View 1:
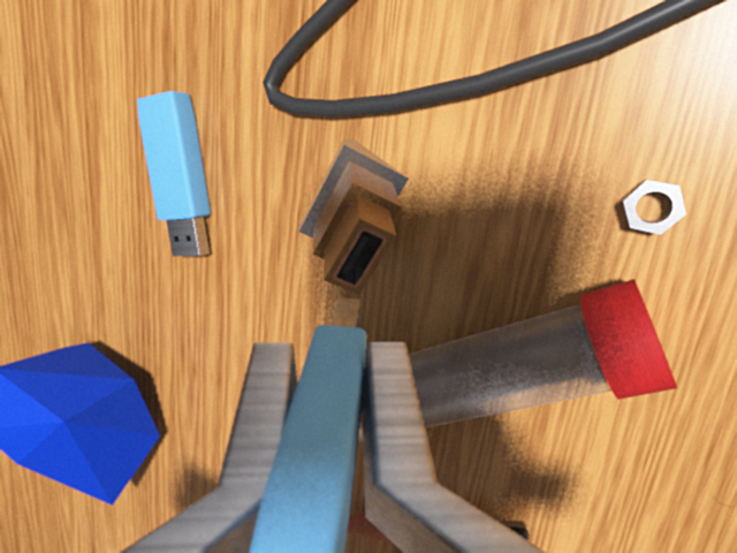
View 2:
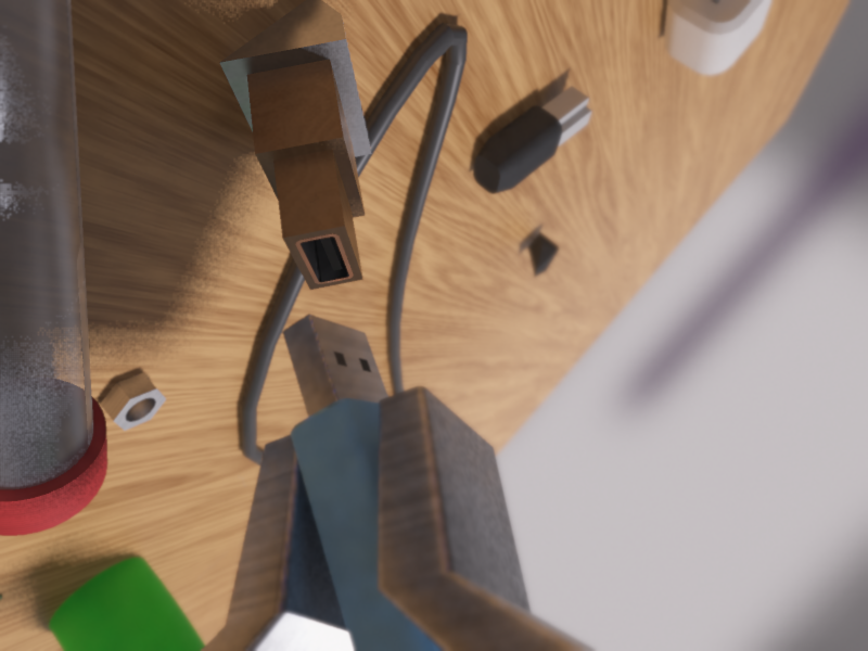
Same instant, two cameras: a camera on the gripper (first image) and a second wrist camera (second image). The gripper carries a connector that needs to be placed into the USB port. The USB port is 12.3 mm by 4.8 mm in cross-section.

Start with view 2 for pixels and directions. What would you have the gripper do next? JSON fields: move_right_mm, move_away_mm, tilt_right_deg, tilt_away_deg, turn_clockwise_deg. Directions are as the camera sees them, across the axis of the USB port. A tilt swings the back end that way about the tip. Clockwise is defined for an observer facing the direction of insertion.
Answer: {"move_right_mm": 1.4, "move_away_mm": 6.9, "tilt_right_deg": -10, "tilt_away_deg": 2, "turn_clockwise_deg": 26}
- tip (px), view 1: (348, 325)
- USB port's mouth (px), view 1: (359, 258)
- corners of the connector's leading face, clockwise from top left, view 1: (336, 296), (361, 298), (358, 352), (335, 350)
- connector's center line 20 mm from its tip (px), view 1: (333, 398)
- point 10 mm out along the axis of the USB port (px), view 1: (362, 284)
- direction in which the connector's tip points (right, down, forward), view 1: [0.07, -0.46, 0.89]
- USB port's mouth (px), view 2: (326, 260)
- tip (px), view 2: (325, 330)
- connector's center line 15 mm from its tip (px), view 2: (362, 440)
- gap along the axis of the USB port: 14 mm
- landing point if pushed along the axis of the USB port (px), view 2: (312, 236)
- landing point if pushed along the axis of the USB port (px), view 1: (345, 284)
